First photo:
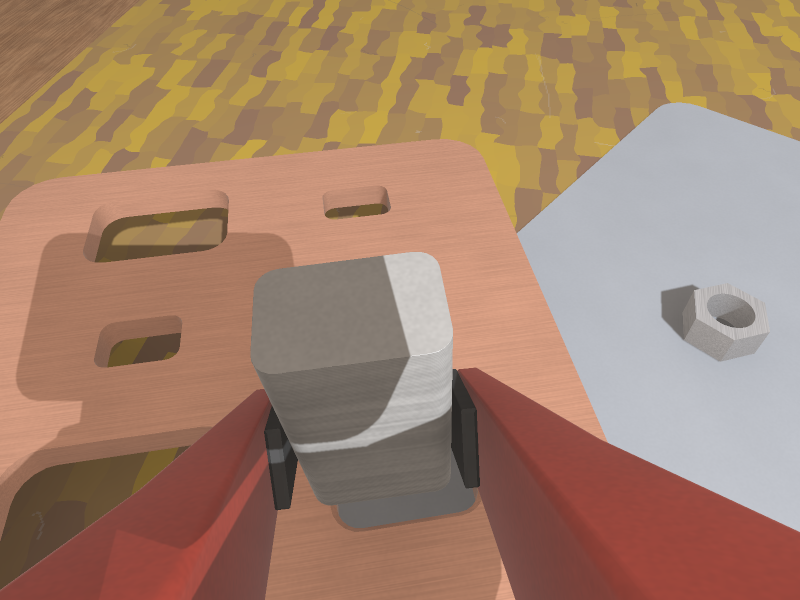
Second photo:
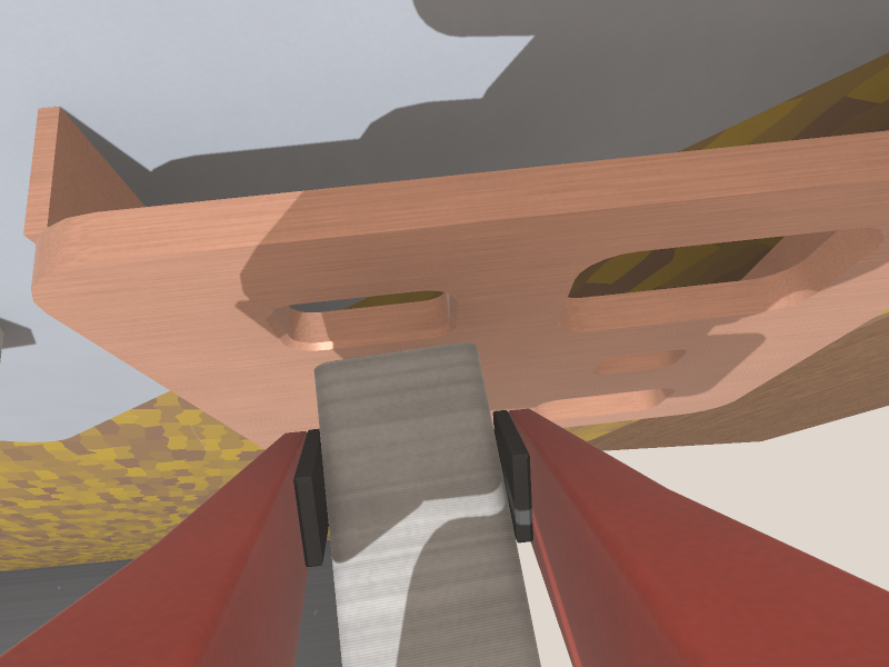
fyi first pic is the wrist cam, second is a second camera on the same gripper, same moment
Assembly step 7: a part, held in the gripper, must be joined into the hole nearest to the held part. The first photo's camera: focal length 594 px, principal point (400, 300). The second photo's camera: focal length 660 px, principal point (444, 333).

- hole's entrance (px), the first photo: (403, 469)
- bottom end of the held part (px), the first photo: (379, 454)
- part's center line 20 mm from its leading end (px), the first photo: (369, 402)
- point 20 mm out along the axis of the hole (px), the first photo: (402, 418)
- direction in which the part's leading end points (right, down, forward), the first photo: [0.06, 0.62, 0.78]
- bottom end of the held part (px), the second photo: (397, 370)
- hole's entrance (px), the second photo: (366, 323)
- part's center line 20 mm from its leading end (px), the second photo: (416, 495)
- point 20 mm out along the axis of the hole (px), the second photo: (375, 442)
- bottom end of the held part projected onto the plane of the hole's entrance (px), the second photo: (393, 319)
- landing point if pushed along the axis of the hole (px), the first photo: (381, 475)
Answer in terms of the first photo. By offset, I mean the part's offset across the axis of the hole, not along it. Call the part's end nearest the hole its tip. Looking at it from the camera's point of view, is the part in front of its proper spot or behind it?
front
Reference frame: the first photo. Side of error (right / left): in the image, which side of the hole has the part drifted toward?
Left
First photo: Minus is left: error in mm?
-4 mm
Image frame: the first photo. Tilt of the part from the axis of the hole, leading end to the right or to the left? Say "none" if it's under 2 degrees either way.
right
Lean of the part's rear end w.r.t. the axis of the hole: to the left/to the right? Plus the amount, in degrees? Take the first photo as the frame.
3 degrees left
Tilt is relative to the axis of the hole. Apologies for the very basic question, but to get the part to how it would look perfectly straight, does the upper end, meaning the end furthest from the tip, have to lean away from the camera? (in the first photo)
Yes
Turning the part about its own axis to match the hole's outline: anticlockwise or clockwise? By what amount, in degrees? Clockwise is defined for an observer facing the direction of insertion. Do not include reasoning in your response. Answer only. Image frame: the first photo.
3 degrees anticlockwise
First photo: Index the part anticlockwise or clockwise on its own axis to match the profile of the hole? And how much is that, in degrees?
3 degrees anticlockwise
